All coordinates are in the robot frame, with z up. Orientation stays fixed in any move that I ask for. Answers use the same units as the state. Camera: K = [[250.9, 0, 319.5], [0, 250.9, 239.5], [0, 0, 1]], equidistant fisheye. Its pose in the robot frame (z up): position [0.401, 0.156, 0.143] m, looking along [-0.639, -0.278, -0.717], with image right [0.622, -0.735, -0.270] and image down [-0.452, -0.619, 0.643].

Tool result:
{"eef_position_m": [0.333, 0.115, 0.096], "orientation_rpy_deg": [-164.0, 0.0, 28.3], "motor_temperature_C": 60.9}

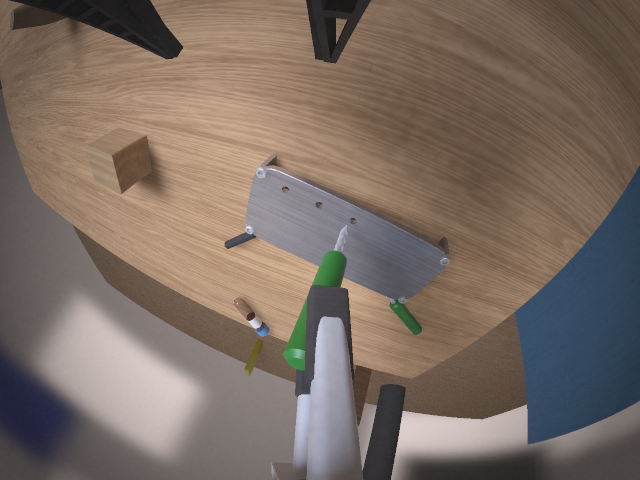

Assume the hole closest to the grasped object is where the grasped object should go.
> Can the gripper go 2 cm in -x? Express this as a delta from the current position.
[-0.020, 0.000, 0.000]
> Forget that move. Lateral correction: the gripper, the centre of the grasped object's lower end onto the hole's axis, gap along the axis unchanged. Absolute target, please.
[0.334, 0.112, 0.096]
